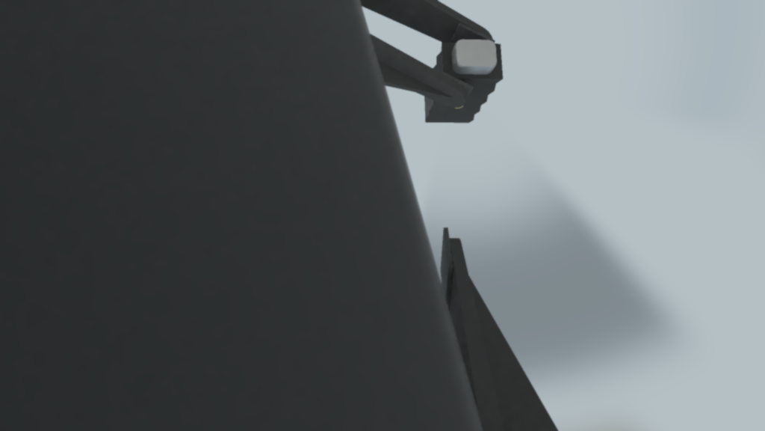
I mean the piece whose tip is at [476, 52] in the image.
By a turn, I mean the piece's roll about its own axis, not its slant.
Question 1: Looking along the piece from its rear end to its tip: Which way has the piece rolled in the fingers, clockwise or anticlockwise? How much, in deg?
clockwise, 27°
